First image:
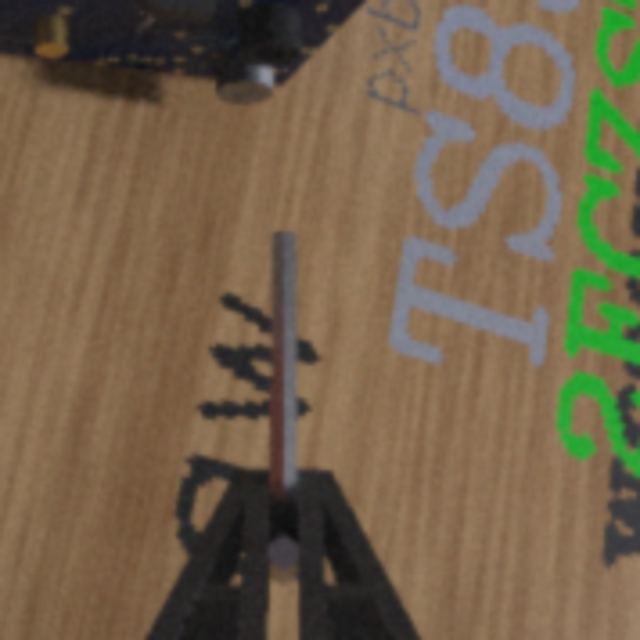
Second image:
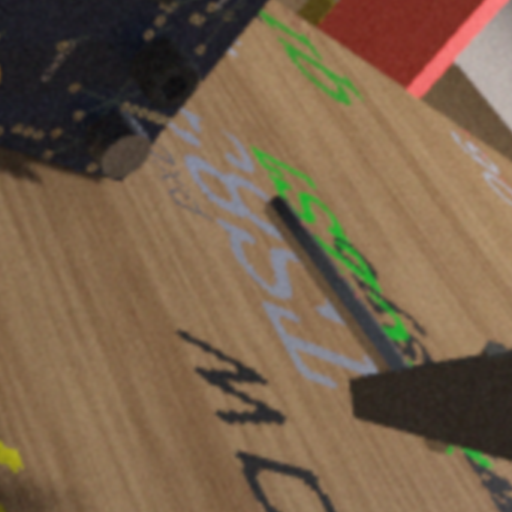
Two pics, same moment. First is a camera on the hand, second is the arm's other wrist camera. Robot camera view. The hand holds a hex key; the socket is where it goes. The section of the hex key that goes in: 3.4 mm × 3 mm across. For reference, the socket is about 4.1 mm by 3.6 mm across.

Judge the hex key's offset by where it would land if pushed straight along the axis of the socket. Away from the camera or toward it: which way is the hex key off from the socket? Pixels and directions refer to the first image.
toward

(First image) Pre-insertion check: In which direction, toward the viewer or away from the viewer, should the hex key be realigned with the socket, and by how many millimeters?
Away from the viewer, 0.8 mm

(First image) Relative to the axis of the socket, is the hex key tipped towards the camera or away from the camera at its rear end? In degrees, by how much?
towards, 2 degrees

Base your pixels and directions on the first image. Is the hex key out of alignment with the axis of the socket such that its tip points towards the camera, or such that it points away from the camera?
away

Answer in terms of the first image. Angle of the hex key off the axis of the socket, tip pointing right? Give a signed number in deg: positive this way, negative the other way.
+3

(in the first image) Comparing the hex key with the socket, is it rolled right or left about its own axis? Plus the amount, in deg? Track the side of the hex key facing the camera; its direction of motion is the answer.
Hard to tell from this view: probably between 32 degrees left and 0 degrees. A closer look or another angle would help.

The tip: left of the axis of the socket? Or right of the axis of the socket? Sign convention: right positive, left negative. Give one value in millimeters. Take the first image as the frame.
+0.4
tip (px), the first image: (284, 234)
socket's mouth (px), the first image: (270, 55)
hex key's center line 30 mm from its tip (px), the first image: (283, 495)
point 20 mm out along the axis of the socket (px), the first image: (279, 212)
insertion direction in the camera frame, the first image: [-0.05, -0.95, 0.31]
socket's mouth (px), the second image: (175, 87)
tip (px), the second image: (273, 203)
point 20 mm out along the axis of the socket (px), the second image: (255, 192)
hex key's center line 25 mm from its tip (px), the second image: (381, 349)
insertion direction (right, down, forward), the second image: [-0.56, -0.74, 0.36]
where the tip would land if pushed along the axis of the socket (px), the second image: (180, 82)
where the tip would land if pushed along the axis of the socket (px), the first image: (273, 52)
